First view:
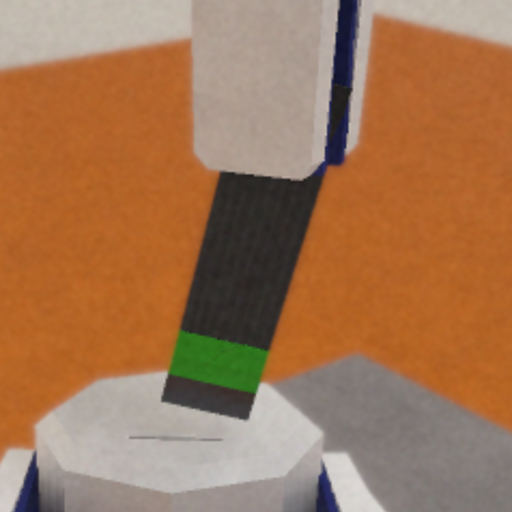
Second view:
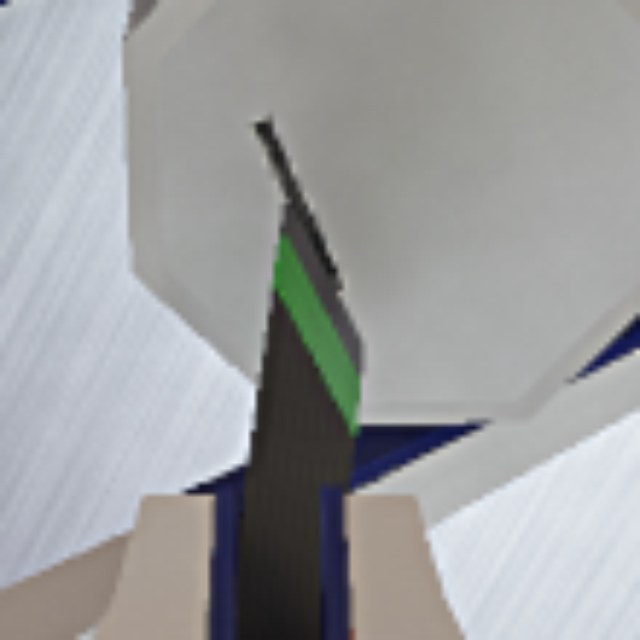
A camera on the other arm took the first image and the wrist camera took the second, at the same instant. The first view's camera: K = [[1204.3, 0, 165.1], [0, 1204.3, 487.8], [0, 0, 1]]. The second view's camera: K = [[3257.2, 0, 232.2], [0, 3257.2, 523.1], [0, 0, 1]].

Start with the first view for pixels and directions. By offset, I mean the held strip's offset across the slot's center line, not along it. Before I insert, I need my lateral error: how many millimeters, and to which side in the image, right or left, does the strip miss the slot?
3 mm, right
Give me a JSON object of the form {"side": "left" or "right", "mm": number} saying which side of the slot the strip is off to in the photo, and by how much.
{"side": "right", "mm": 3}
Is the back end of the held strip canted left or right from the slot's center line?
right
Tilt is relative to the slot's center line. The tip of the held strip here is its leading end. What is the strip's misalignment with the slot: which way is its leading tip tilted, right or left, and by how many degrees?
Left, 12 degrees
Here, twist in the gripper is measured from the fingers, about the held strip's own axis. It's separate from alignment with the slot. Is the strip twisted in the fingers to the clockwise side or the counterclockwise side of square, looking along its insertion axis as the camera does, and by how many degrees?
the counterclockwise side, 25 degrees
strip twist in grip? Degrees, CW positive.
-25°
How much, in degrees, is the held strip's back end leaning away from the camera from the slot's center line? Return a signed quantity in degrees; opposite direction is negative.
-11
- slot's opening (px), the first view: (175, 437)
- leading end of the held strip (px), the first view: (204, 410)
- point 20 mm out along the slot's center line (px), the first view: (177, 278)
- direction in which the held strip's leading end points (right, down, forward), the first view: [-0.21, 0.78, 0.59]
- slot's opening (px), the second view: (299, 208)
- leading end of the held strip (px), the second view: (324, 274)
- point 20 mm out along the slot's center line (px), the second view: (300, 299)
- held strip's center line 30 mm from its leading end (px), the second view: (288, 572)
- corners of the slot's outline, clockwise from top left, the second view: (253, 126), (268, 119), (345, 289), (330, 296)
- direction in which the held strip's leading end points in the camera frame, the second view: [0.09, -0.58, 0.81]
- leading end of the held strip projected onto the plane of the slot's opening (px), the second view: (324, 259)
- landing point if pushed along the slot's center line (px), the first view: (203, 437)
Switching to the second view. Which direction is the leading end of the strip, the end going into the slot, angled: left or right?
right
